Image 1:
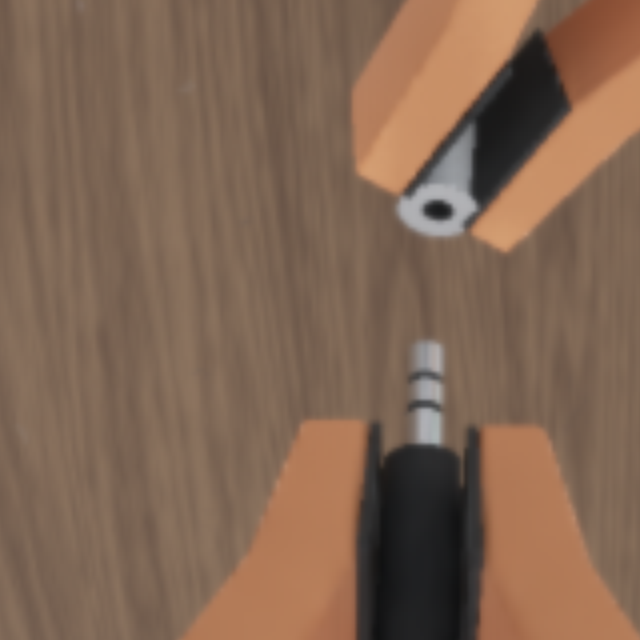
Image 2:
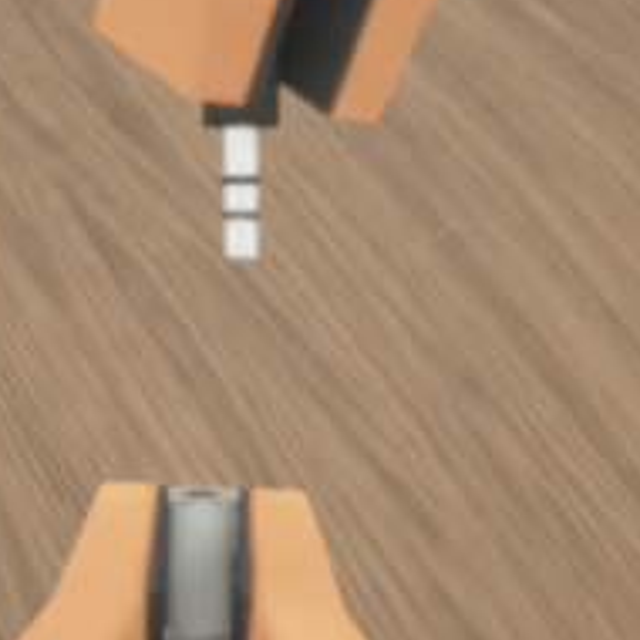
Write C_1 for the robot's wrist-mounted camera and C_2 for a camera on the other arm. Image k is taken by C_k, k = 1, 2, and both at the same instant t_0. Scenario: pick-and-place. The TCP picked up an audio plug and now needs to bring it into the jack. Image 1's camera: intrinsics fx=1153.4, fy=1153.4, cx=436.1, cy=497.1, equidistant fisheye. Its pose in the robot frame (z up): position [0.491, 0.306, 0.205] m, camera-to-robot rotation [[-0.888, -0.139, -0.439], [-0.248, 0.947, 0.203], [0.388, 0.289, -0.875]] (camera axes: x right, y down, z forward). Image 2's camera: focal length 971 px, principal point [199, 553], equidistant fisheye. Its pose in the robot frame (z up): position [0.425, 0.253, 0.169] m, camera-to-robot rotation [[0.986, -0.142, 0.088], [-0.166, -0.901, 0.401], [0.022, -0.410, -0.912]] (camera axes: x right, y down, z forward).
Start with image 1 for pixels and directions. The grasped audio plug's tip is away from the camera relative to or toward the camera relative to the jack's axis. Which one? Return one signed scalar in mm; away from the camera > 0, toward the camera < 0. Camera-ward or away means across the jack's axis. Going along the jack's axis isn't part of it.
-7.3
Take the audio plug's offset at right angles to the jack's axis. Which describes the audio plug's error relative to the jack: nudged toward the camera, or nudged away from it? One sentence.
It's nudged toward the camera.
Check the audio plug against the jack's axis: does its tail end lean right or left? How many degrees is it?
Right, 2.3°
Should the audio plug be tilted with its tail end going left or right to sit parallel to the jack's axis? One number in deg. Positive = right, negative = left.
-2.3
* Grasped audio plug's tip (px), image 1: [426, 346]
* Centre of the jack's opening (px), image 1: [438, 210]
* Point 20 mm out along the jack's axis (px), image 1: [426, 346]
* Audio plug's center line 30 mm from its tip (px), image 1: [417, 615]
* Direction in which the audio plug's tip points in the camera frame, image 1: [0.02, -0.88, 0.47]
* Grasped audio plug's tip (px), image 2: [241, 262]
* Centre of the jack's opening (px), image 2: [200, 494]
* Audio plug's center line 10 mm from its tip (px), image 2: [240, 163]
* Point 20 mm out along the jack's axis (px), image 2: [202, 309]
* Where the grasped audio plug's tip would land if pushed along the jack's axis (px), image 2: [237, 505]
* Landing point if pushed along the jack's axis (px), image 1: [441, 170]
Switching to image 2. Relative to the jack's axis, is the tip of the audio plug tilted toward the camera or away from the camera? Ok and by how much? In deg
Away, 3.0°
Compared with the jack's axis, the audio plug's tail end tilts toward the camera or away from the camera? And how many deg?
Toward, 3.0°
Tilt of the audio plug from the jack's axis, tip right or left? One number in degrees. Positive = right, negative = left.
+0.8
